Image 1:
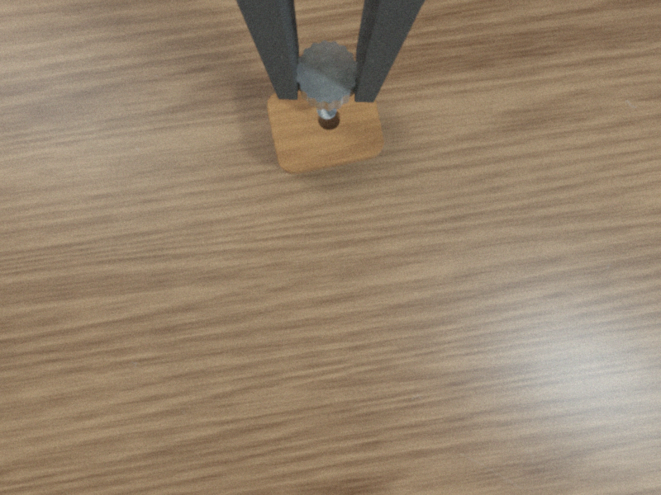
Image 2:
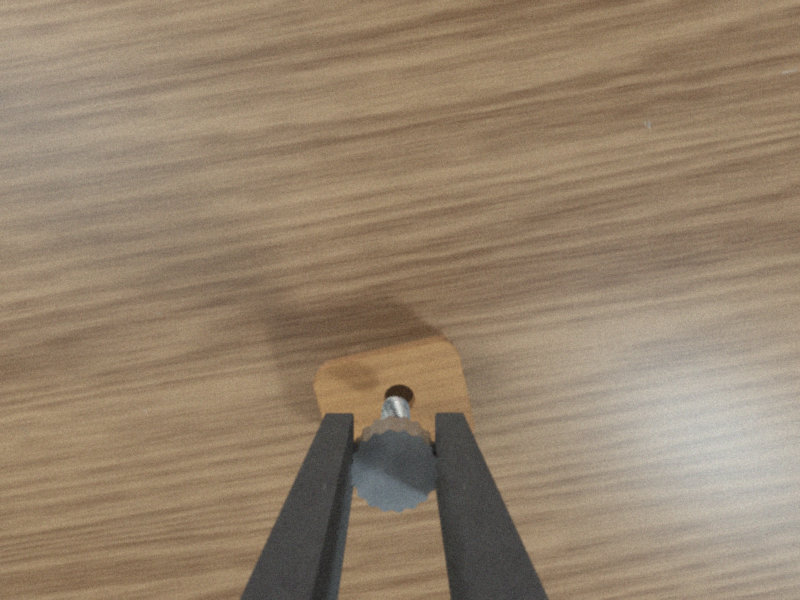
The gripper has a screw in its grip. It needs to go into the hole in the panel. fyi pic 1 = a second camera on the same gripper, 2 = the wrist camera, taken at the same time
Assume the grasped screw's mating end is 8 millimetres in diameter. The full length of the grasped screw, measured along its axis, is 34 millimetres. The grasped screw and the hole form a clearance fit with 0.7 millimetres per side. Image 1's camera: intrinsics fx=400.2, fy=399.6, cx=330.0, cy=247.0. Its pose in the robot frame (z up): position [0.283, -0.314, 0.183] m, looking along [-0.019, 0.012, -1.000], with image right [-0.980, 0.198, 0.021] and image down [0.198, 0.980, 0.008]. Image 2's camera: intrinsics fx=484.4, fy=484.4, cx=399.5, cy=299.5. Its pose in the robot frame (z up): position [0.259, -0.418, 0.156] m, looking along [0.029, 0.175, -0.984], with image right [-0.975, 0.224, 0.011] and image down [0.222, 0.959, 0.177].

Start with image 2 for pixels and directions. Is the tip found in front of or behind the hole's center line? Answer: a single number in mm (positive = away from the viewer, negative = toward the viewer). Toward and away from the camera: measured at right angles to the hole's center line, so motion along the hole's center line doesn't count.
-1

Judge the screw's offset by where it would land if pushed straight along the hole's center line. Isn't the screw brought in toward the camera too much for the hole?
Yes
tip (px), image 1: (326, 109)
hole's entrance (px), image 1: (329, 118)
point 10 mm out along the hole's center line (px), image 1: (329, 110)
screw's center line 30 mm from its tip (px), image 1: (326, 76)
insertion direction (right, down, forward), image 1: [-0.02, -0.01, 1.00]
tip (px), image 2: (395, 409)
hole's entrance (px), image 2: (399, 399)
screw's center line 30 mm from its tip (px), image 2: (394, 463)
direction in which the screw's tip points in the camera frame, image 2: [0.00, -0.17, 0.98]
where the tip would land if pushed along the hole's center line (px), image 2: (395, 397)
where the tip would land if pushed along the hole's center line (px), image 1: (326, 116)

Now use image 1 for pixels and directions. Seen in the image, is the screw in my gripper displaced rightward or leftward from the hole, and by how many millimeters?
Leftward, 1 mm
